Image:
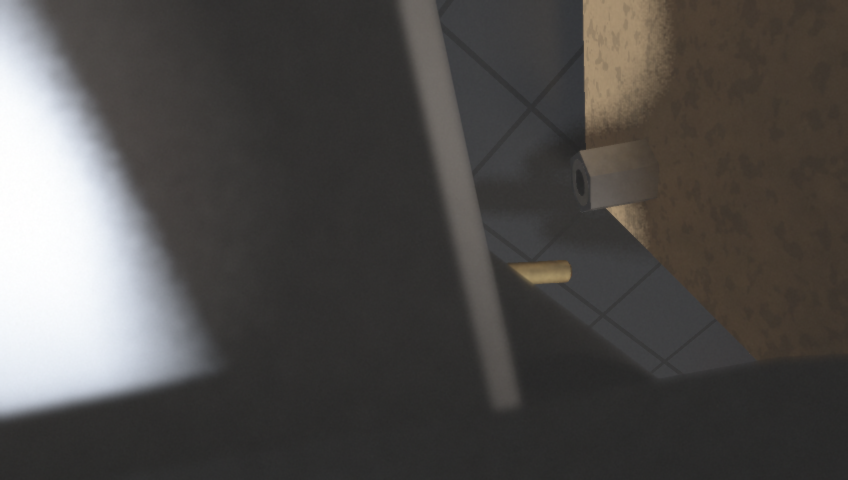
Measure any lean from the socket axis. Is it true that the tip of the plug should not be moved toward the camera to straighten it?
No

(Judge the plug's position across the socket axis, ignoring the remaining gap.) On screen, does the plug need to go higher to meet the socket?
Yes

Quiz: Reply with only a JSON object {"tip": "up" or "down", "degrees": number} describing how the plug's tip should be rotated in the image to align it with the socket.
{"tip": "up", "degrees": 7}

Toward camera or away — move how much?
10.5 mm toward the camera.

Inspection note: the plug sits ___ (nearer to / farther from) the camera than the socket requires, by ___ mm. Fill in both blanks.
Farther from, 10.5 mm
